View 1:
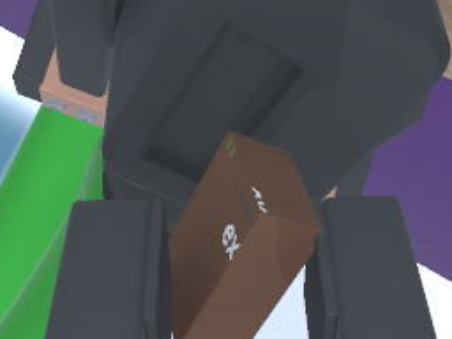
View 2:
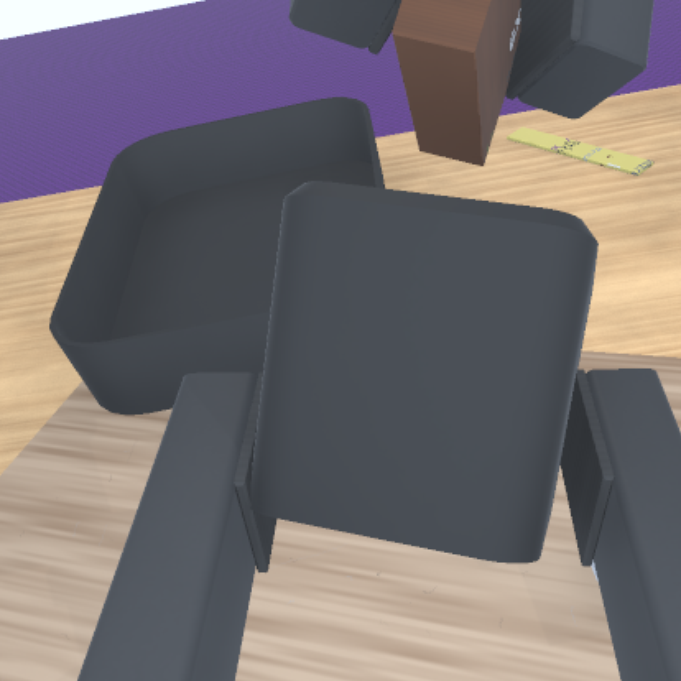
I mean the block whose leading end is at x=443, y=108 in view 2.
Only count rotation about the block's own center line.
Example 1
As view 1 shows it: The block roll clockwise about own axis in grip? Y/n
yes
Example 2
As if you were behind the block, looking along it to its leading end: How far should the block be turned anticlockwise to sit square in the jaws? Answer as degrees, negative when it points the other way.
29.1
